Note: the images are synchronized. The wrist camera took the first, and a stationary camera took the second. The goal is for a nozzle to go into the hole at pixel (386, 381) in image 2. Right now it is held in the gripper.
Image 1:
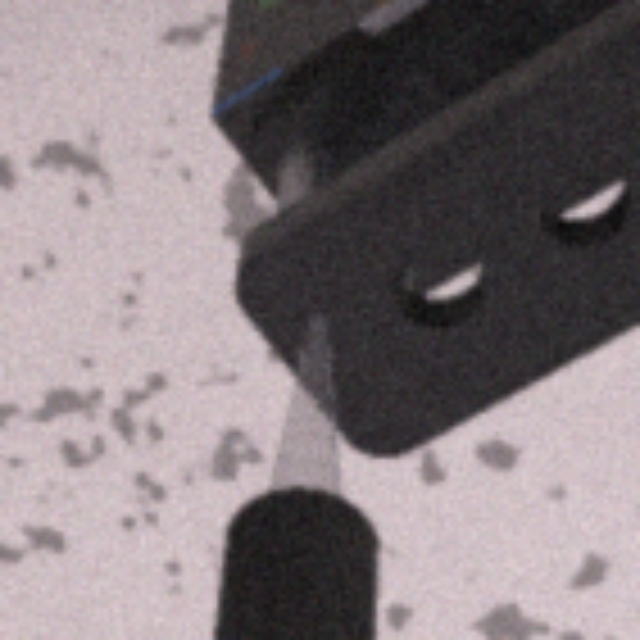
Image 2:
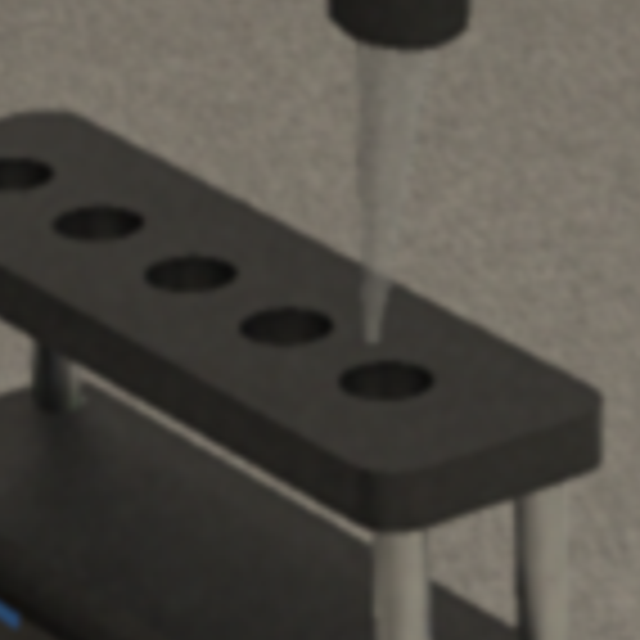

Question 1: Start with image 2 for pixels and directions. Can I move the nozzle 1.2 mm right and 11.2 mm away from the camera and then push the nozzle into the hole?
Not yet. Swing the nozzle's back end 6 degrees left, pivoting on its tip. Then make that move, and slide it straight in.
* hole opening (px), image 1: (439, 287)
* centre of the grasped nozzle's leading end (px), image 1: (318, 321)
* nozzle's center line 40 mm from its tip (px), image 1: (295, 630)
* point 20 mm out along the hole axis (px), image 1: (445, 398)
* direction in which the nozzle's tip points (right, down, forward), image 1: [0.07, -0.56, 0.82]
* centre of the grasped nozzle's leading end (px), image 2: (370, 339)
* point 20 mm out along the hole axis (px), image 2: (378, 175)
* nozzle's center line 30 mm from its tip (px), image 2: (397, 21)
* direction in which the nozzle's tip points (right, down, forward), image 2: [-0.13, 0.86, 0.49]
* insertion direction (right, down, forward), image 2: [-0.02, 0.87, 0.48]
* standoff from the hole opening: 9.1 mm
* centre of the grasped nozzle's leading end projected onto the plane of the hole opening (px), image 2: (373, 433)
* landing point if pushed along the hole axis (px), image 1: (320, 273)
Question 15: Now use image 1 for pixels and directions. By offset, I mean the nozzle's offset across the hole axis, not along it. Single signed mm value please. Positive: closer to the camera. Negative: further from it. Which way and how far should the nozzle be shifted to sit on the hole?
-1.5
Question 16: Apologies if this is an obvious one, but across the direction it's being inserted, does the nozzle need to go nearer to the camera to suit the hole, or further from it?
further
